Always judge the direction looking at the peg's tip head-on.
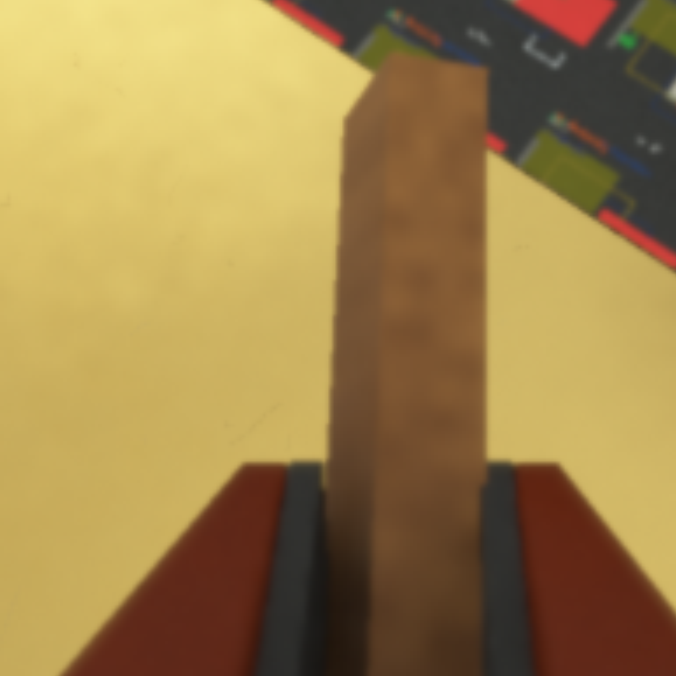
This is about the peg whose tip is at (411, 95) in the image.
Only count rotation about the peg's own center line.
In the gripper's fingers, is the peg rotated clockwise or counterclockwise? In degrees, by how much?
counterclockwise, 19 degrees
